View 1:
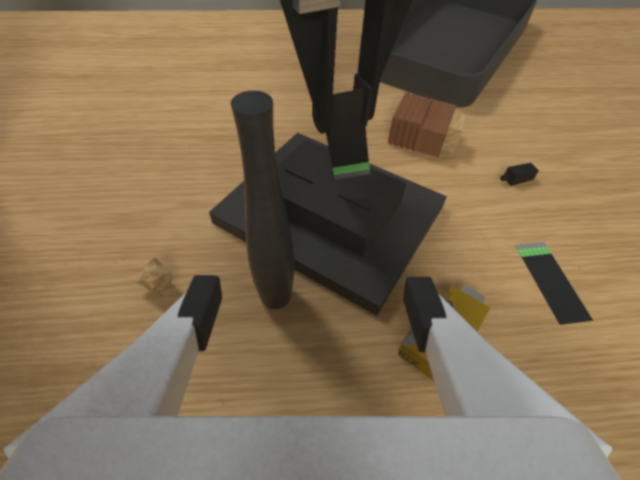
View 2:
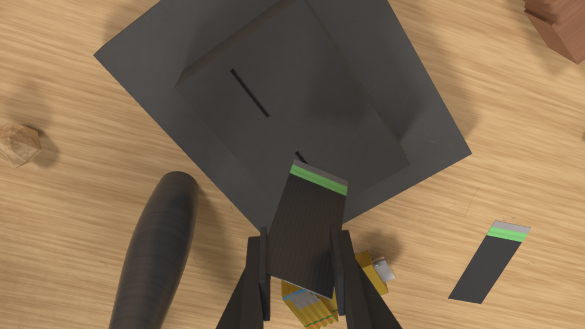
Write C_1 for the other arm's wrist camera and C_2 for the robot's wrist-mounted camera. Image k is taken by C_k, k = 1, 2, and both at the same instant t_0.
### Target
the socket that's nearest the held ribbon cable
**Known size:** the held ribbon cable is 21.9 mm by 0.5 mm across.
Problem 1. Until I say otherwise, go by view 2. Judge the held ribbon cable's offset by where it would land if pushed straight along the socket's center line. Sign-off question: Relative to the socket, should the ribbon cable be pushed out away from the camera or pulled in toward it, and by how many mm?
Out away from the camera, 8 mm
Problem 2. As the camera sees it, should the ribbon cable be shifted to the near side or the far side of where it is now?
the far side
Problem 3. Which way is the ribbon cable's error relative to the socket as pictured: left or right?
Right
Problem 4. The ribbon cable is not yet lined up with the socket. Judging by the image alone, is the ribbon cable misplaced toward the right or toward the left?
Toward the right
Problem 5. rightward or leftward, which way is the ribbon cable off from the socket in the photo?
rightward
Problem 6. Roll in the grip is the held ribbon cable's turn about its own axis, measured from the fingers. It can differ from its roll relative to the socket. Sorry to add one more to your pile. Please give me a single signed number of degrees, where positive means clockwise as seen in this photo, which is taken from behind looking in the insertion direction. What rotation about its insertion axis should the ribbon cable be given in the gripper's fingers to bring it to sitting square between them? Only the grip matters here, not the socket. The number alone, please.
-24
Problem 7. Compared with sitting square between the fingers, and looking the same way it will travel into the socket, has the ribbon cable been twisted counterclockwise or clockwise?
clockwise
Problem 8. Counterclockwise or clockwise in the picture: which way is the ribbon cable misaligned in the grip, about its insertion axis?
clockwise
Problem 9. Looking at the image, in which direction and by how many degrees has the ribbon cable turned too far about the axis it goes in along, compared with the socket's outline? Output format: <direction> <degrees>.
counterclockwise 35
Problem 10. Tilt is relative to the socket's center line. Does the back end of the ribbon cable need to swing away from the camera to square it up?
Yes
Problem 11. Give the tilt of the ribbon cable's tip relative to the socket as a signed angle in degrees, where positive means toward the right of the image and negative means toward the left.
+12°
